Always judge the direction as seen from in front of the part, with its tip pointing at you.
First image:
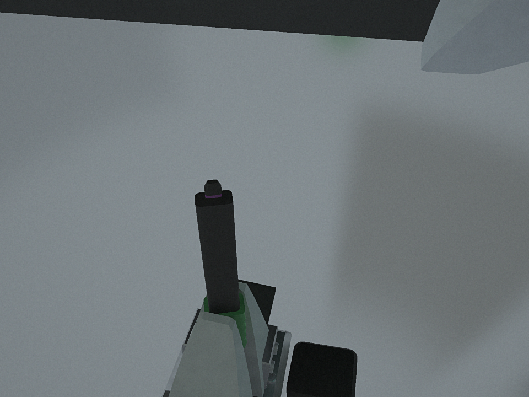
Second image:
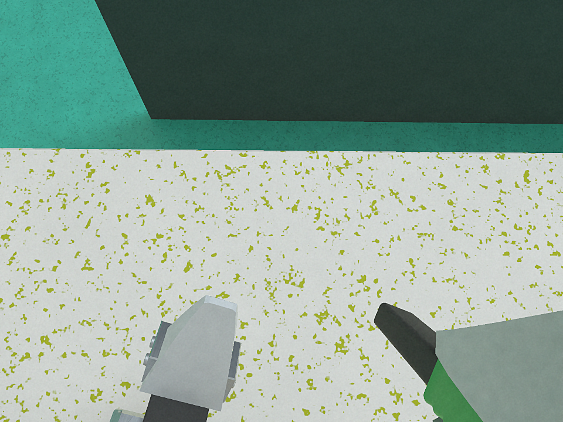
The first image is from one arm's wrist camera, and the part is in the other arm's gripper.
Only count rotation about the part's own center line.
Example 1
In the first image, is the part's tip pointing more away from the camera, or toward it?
Toward
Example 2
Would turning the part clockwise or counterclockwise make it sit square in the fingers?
Clockwise
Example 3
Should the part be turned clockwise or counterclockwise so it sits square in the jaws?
Clockwise
